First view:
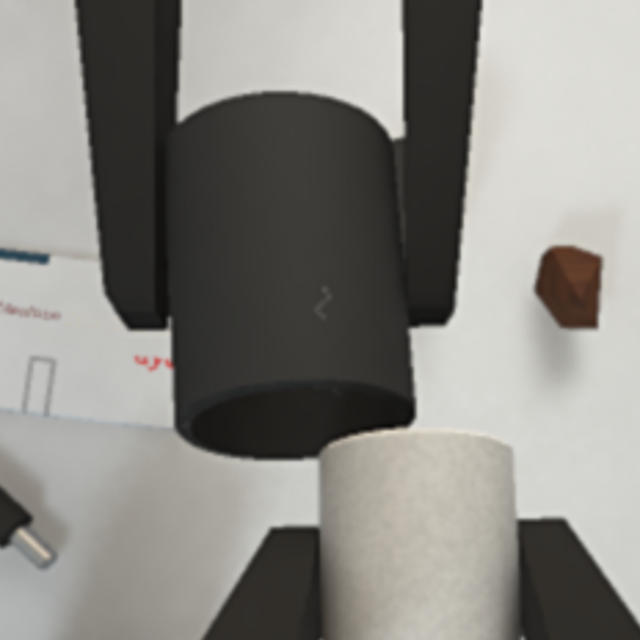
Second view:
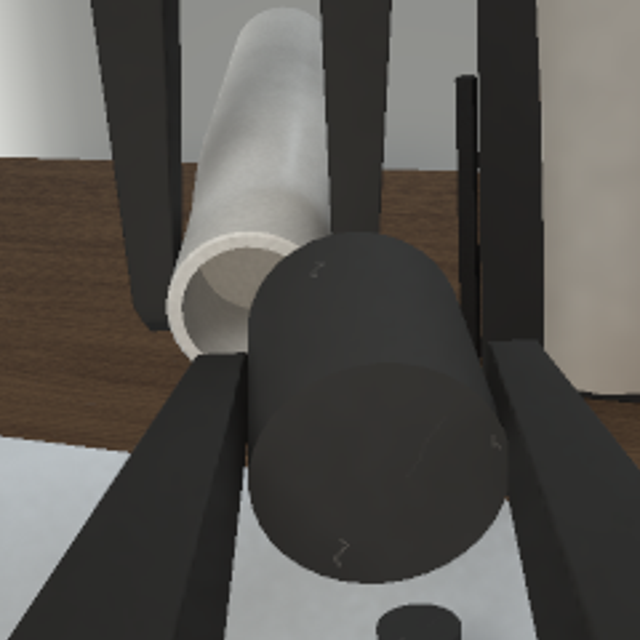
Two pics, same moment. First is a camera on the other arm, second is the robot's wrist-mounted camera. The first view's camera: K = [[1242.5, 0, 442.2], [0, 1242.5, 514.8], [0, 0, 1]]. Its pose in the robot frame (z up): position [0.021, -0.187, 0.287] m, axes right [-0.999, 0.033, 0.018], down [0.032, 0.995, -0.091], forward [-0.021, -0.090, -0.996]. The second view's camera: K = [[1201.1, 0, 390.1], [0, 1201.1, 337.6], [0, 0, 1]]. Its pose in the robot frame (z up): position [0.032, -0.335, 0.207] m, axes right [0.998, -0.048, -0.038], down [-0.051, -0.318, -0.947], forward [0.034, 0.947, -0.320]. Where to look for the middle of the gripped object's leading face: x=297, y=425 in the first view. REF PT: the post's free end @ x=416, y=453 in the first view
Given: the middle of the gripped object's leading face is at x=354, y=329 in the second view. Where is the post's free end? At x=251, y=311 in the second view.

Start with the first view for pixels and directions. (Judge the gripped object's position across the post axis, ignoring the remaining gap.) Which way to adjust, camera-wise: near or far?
Near.

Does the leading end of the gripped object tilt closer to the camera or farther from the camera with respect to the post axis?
Closer

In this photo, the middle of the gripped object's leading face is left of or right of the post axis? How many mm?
11.6 mm left

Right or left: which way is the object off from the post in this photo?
It's off to the left.
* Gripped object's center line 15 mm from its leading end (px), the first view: x=288, y=285
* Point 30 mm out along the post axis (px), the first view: x=406, y=168
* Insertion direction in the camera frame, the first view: [0.04, 0.98, -0.20]
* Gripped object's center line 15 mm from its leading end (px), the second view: x=366, y=397
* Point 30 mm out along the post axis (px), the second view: x=233, y=443
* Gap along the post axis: 3.5 mm
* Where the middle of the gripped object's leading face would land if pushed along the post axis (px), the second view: x=353, y=316
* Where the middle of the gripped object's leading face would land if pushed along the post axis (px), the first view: x=297, y=460

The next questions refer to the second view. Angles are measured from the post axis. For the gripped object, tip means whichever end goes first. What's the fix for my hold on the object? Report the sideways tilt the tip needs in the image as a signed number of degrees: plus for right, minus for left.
3°

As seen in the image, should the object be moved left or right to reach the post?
Left
